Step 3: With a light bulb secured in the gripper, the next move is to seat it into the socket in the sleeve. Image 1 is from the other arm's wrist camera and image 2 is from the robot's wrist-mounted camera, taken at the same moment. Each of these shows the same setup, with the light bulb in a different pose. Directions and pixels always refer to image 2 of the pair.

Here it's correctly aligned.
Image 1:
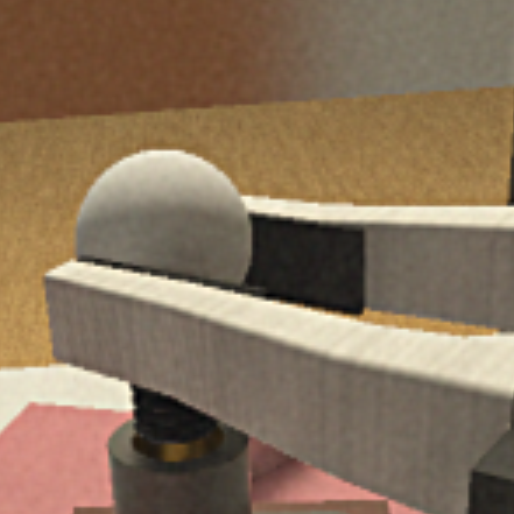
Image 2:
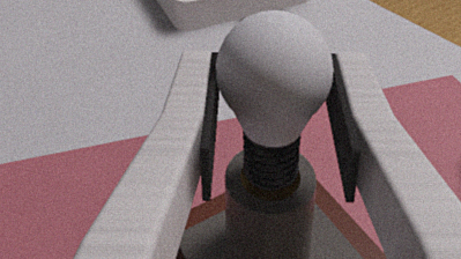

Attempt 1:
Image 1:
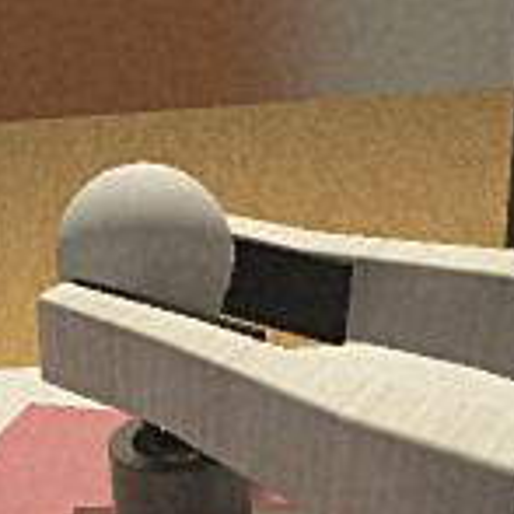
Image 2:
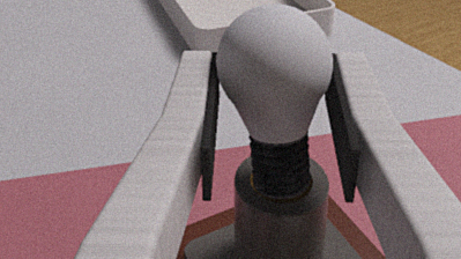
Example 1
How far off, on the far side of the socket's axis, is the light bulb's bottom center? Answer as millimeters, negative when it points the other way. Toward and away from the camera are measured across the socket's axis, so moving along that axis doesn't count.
-2.7

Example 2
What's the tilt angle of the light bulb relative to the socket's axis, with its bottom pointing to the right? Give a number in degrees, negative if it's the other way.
5

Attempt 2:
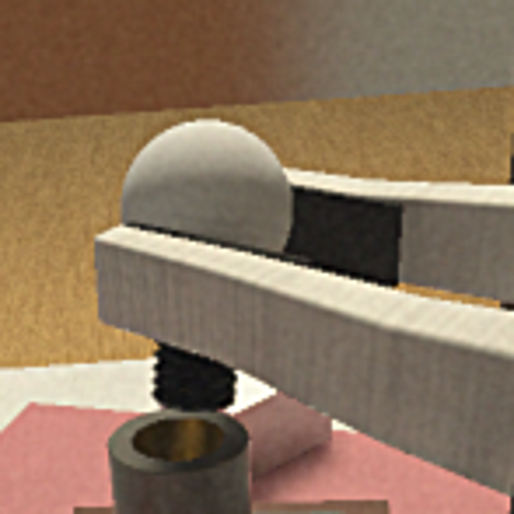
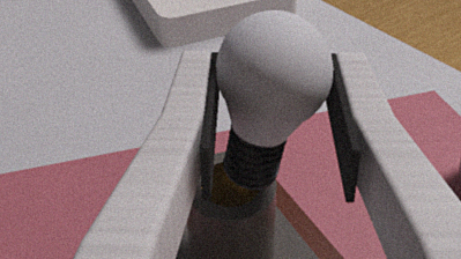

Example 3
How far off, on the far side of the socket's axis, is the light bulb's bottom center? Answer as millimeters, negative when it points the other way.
-0.2

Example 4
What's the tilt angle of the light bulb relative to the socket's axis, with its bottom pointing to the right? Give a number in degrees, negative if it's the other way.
-10

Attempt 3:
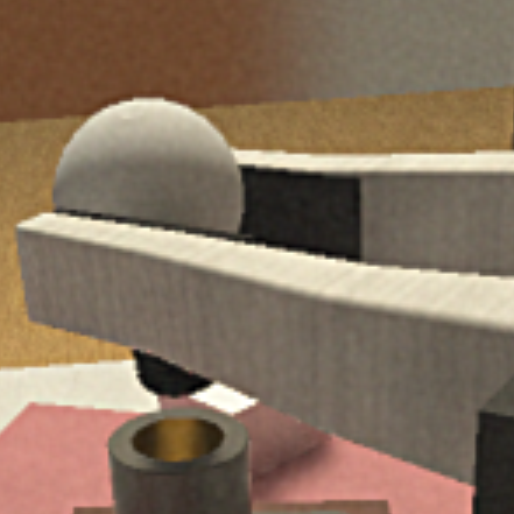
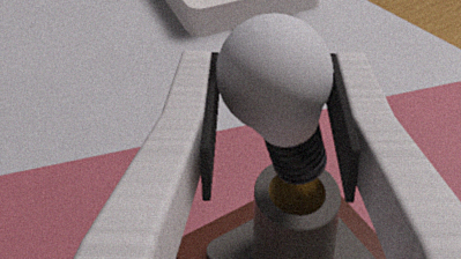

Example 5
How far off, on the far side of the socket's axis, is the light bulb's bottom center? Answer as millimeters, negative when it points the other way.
-2.0

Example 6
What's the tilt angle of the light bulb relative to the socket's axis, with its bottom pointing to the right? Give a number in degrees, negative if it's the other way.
14

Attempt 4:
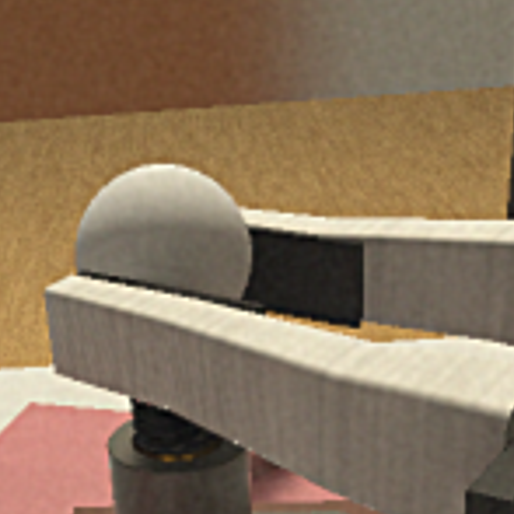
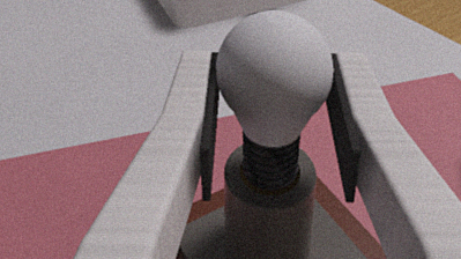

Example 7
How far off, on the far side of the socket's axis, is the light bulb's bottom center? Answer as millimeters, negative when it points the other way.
0.4

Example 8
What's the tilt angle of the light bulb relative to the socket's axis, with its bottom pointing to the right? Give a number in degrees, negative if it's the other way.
0
